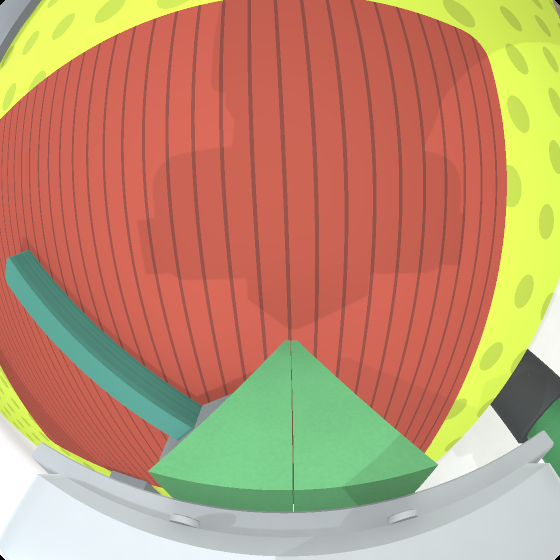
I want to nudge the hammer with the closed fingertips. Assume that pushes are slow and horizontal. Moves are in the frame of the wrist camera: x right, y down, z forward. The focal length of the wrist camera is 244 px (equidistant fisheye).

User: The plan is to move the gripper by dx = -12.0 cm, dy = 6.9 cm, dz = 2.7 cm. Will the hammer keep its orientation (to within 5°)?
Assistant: No

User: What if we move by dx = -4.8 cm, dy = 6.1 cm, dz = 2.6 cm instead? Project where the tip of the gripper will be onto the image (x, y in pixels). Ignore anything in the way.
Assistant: [203, 434]

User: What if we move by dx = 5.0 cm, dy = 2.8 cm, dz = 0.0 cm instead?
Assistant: [399, 403]
